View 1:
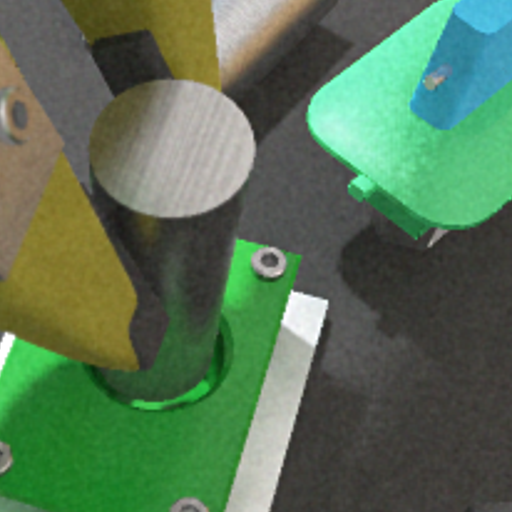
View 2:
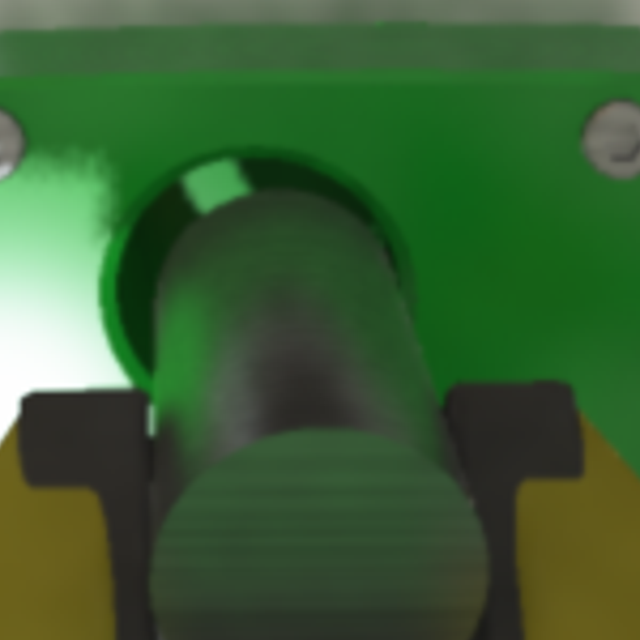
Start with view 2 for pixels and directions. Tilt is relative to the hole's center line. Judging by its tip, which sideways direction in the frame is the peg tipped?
Left
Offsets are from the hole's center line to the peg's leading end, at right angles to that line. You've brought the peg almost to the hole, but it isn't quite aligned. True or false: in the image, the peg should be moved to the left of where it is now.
True
